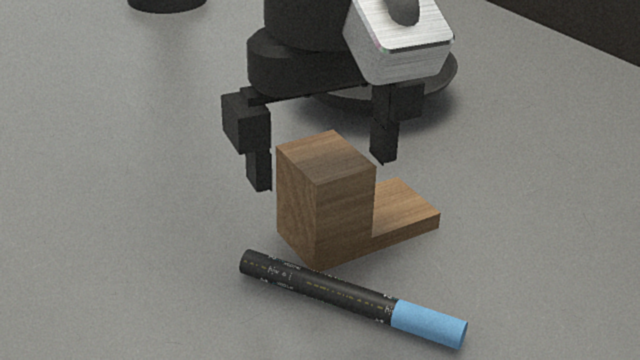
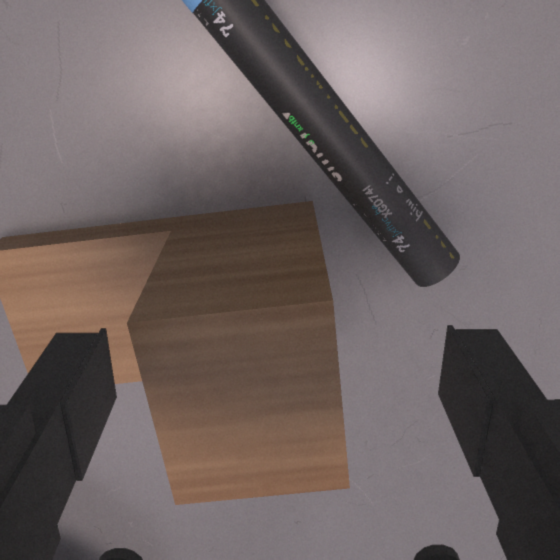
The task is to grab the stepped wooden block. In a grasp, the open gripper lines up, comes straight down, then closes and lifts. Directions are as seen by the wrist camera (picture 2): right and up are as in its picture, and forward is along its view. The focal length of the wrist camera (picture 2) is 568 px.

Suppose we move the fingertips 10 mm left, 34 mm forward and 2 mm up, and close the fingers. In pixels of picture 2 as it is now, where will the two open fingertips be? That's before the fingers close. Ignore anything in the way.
(110, 337) and (369, 335)

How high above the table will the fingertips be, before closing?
33 mm

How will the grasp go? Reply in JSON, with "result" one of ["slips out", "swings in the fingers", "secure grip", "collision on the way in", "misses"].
{"result": "secure grip"}

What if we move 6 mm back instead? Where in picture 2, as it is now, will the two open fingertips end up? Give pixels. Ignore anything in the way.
(103, 367) and (450, 364)

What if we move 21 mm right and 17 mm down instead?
(210, 444) and (539, 441)
